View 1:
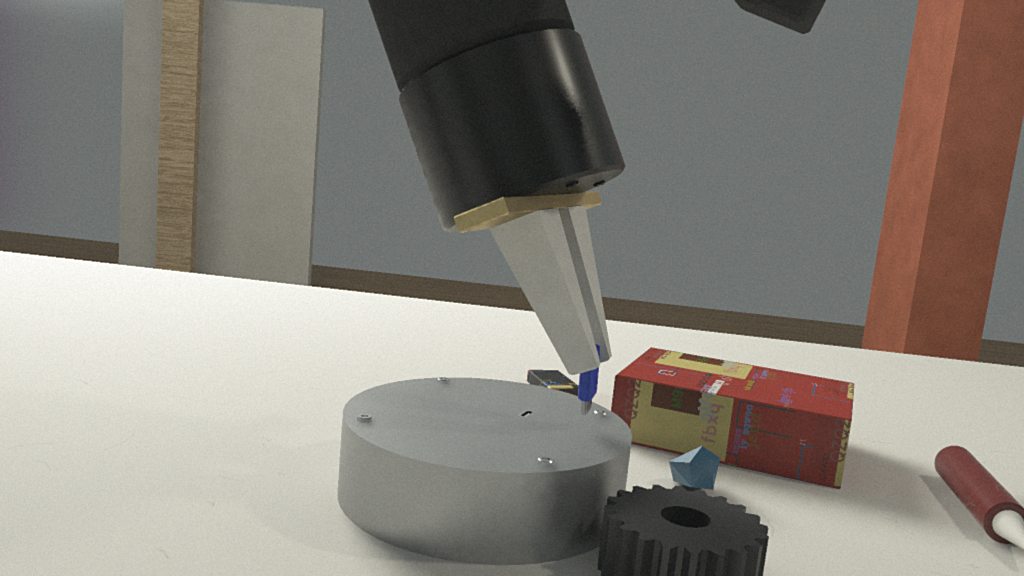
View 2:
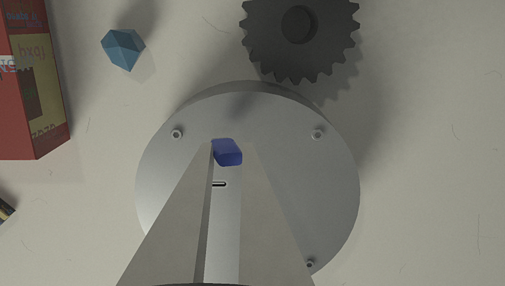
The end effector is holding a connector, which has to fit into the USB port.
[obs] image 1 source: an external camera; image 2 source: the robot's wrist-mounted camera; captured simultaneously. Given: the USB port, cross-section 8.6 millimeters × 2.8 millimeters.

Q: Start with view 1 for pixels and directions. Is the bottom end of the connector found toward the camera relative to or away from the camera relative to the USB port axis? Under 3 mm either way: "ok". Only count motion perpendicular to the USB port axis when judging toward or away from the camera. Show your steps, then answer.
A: View 1: tip at (586, 410), USB port at (526, 413)
View 2: tip at (219, 140), USB port at (217, 184)
Let g be the gap along the axis, d the offset away from view 1's camera, and s the offset to the right in view 1
s ≈ 24.1 mm
In view 1 it looks 3.9 mm out along the axis: 0.95 g + 0.3 d - 0.01 s = 3.9
In view 2 it looks -3.4 mm across the axis (right is positive): -0.86 d - 0.51 s = -3.4
Solving: g = 7.6 mm, d = -10.3 mm
=> Toward
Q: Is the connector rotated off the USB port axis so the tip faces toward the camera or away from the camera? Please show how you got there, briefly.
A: Tip at (586, 410)
10 mm back along its center line: (587, 388)
If it were straight, that would be at (588, 386)
The difference has a component of 1.6 px toward the camera
At about 0.68 px/mm, that's 1.6 / 0.68 = 2.4 mm
Its tail end leans asin(2.4 / 10) = 14° that way, so its tip points away from the camera
=> Away
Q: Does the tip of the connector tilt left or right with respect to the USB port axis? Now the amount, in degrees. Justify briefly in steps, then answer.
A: Tip at (586, 410)
10 mm back along its center line: (587, 388)
If it were straight, that would be at (588, 386)
The difference has a component of 0.9 px left
At about 2.51 px/mm, that's 0.9 / 2.51 = 0.4 mm
Its tail end leans asin(0.4 / 10) = 2° that way, so its tip points right
=> Right, 2°
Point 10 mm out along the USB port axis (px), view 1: (528, 390)
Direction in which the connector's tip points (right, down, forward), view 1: [-0.04, 0.92, 0.40]
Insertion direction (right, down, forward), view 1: [-0.09, 0.98, 0.17]
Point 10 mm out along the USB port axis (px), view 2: (215, 193)
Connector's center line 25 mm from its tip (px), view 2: (229, 157)
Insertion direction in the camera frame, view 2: [0.00, -0.33, 0.94]
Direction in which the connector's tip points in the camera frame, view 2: [-0.24, -0.28, 0.93]
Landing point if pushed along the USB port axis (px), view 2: (221, 135)
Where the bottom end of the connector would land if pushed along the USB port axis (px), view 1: (584, 428)
